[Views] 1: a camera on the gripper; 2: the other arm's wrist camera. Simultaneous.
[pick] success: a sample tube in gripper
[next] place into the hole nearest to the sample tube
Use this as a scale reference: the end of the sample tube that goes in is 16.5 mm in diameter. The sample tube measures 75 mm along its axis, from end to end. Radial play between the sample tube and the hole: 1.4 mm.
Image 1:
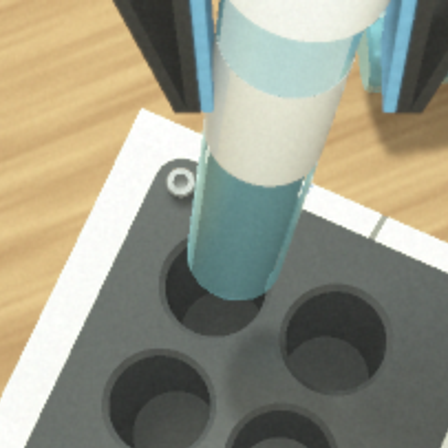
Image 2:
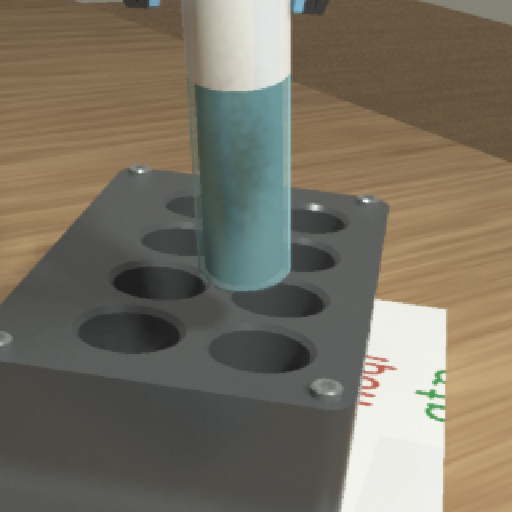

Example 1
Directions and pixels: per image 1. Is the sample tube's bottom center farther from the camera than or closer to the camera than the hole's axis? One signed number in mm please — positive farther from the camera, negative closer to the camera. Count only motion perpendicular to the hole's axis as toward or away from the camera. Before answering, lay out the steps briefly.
Image 1: bottom at (234, 258), hole at (215, 285)
Image 2: bottom at (244, 270), hole at (260, 346)
Let g be the gap along the axis, d the offset away from image 1's camera, and s the offset to the right in image 1
s ≈ 4.1 mm
In image 1 it looks 3.9 mm out along the axis: 0.32 g + 0.95 d - 0.03 s = 3.9
In image 2 it looks 13.2 mm out along the axis: 0.9 g - 0.39 d - 0.19 s = 13.2
Solving: g = 15.2 mm, d = -0.9 mm
So: -0.9

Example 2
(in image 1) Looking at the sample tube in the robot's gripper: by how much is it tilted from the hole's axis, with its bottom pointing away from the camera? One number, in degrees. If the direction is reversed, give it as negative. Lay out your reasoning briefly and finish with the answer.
Bottom at (234, 258)
50 mm back along its center line: (280, 64)
If it were straight, that would be at (219, 111)
The difference has a component of 42.6 px farther from the camera
At about 7.97 px/mm, that's 42.6 / 7.97 = 5.3 mm
Its top leans asin(5.3 / 50) = 6° that way, so its bottom points closer to the camera
So: -6

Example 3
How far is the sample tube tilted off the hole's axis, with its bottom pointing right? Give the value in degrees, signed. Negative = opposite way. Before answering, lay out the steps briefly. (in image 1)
Bottom at (234, 258)
50 mm back along its center line: (280, 64)
If it were straight, that would be at (219, 111)
The difference has a component of 67.0 px right
At about 8.29 px/mm, that's 67.0 / 8.29 = 8.1 mm
Its top leans asin(8.1 / 50) = 9° that way, so its bottom points left
So: -9

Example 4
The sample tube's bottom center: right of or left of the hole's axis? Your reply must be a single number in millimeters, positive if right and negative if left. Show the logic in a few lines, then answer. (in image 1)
Bottom at (234, 258), hole at (215, 285)
Gap along the axis ≈ 15.2 mm
Pushed straight in, it lands at (237, 286)
Its miss has a component of 21.8 px right
Scale that way ≈ 5.3 px/mm
Offset = 21.8 / 5.3 = 4.1 mm
So: 4.1

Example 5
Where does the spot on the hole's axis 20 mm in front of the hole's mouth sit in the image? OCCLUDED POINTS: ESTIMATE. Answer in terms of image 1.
(208, 246)

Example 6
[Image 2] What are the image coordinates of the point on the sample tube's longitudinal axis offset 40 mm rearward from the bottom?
(237, 50)

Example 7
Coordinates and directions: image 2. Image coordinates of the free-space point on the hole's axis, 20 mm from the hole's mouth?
(269, 245)

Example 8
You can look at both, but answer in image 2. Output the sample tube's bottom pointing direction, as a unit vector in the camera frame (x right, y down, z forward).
[0.02, 0.77, 0.64]

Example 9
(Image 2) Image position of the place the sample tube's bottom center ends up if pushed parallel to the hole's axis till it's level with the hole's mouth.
(238, 347)

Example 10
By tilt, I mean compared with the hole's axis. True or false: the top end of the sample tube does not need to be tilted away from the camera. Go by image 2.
False

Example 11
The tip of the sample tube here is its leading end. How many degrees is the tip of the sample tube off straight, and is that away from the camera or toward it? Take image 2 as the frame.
10°, away from the camera
